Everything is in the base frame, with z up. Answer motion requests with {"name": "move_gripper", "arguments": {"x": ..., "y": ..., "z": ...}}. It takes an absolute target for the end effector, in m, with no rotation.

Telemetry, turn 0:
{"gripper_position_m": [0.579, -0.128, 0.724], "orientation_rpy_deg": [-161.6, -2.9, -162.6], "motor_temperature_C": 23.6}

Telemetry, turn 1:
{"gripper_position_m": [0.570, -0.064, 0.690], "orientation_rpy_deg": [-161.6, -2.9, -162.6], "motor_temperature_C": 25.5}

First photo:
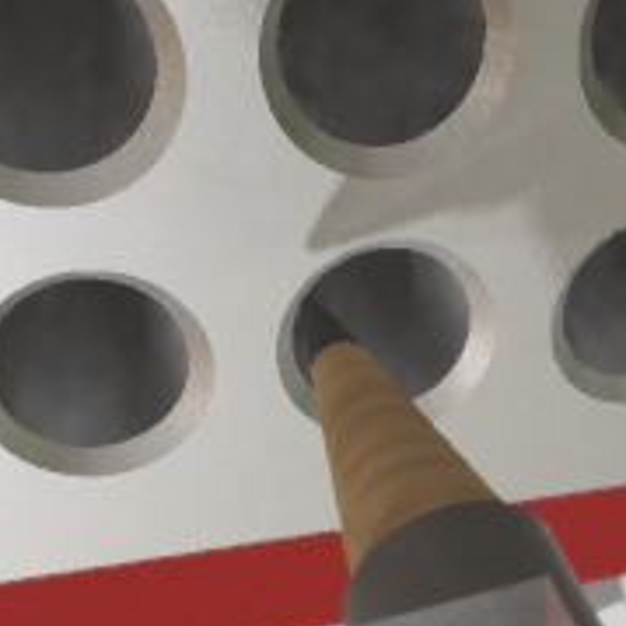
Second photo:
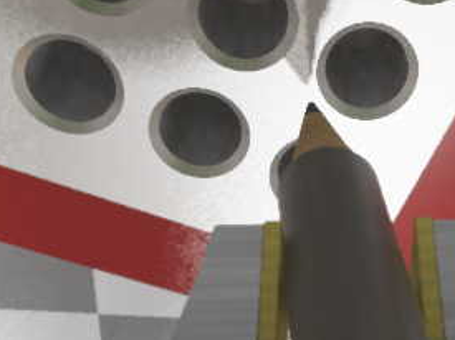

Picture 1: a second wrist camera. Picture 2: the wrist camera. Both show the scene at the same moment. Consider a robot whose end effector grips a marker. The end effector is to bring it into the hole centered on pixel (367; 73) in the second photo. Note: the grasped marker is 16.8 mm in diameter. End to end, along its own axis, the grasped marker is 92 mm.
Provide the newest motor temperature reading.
25.5 C

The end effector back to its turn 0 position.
{"name": "move_gripper", "arguments": {"x": 0.579, "y": -0.128, "z": 0.724}}
